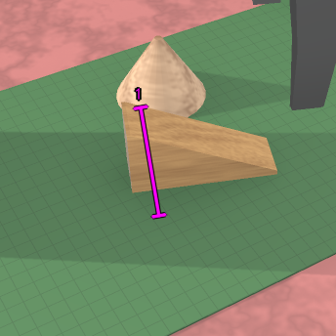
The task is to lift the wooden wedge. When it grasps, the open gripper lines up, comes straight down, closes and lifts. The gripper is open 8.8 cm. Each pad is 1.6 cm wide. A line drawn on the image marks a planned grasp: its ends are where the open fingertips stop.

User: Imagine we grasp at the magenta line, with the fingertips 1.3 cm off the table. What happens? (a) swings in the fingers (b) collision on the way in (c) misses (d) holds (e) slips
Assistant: d
